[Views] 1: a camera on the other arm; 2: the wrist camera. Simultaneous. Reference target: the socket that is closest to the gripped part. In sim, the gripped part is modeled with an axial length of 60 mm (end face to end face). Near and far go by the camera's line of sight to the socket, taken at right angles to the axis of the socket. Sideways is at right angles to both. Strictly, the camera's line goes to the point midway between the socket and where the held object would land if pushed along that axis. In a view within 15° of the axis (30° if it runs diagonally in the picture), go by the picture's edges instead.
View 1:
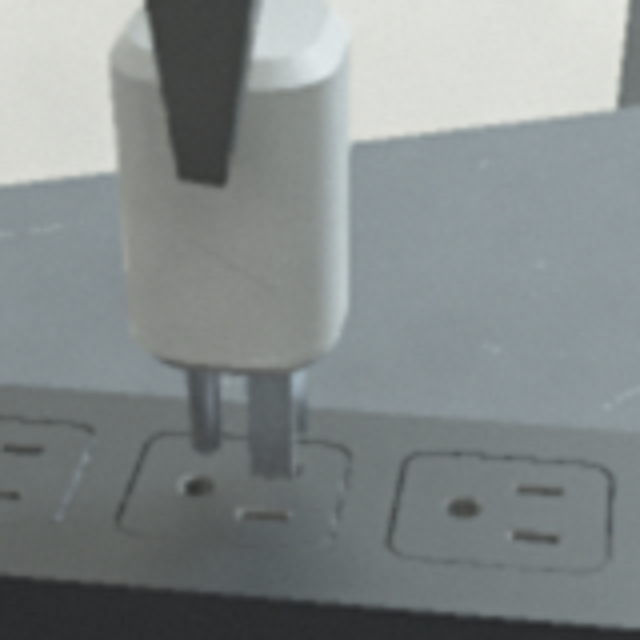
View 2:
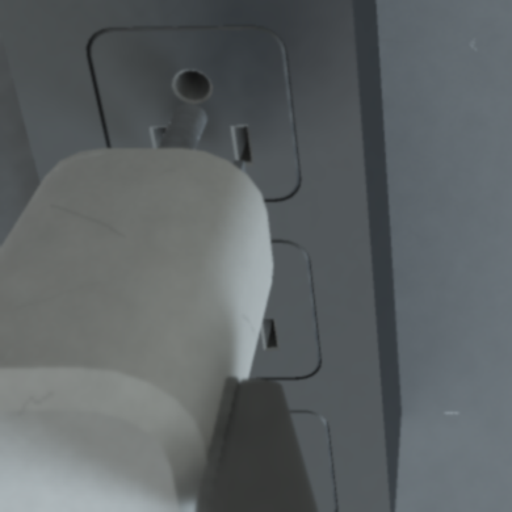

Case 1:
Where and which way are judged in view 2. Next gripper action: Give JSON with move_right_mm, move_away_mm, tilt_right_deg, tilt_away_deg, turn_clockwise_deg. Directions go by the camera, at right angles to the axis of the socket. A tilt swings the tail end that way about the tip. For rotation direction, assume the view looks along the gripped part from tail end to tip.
{"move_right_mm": -1.5, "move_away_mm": -0.8, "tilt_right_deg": 0, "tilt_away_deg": 0, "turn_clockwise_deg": -1}
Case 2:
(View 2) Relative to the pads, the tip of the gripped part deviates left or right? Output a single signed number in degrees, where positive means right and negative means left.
0
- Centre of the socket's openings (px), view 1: (236, 488)
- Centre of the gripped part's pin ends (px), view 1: (245, 450)
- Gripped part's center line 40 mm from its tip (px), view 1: (235, 181)
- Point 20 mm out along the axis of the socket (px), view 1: (231, 365)
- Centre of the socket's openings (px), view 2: (197, 119)
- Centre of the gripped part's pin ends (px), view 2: (196, 148)
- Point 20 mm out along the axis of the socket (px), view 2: (163, 197)
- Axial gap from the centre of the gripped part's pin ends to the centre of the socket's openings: 0.0059 m
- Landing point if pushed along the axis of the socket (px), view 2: (205, 126)
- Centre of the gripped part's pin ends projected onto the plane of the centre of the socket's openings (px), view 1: (246, 485)
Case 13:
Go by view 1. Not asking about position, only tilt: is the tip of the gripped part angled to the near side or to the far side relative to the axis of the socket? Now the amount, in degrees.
0°
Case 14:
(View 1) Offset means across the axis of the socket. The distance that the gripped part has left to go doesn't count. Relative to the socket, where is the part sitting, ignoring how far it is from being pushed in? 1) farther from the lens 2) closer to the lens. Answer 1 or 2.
1
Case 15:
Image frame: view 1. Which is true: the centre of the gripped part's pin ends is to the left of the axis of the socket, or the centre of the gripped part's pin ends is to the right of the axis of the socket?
Right
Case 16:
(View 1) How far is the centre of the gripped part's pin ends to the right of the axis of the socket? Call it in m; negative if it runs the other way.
0.0016
